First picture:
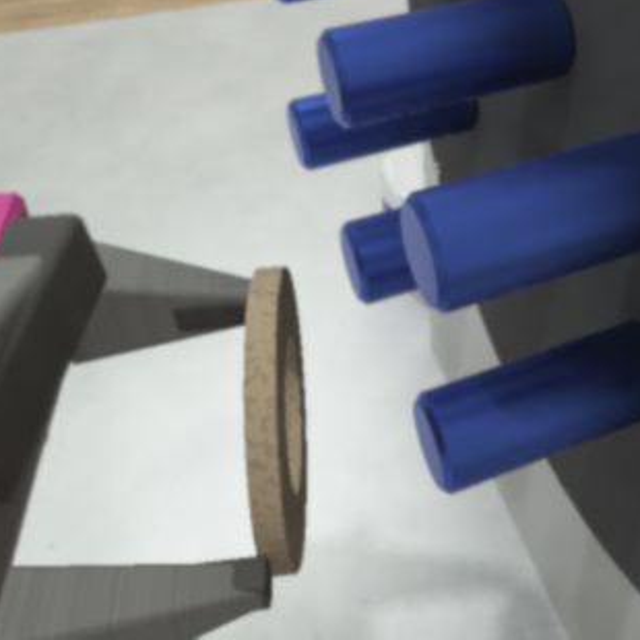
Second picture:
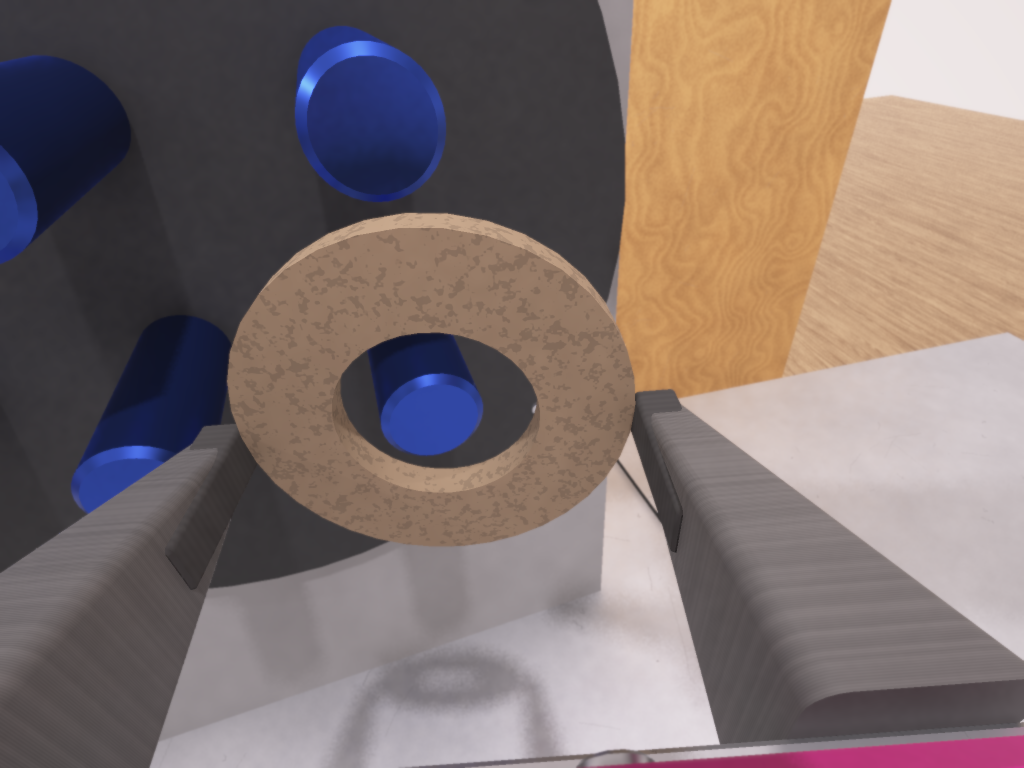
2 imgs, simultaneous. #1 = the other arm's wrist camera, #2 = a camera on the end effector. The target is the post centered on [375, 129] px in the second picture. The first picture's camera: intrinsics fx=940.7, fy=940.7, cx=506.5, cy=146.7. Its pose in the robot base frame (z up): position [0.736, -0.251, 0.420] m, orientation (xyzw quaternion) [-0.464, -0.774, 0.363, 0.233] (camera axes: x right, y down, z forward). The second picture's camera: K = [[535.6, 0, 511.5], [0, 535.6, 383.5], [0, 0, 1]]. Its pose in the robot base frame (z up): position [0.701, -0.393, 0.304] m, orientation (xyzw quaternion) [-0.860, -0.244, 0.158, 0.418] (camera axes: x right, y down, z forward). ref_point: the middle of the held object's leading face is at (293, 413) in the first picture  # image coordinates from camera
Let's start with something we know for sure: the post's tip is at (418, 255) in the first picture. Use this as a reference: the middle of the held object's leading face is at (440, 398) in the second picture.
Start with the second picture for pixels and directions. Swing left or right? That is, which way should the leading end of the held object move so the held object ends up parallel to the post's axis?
Left
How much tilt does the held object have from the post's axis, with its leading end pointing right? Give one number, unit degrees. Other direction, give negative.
15
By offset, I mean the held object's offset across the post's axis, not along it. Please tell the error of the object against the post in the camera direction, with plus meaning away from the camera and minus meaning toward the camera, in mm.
+35.8 mm
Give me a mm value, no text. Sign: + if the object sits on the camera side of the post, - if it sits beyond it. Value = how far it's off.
-35.8
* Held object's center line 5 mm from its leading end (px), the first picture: (269, 415)
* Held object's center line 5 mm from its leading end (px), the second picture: (437, 417)
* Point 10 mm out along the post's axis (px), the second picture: (381, 142)
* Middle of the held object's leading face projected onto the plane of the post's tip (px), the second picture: (412, 318)
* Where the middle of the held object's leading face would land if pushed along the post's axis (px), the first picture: (423, 369)
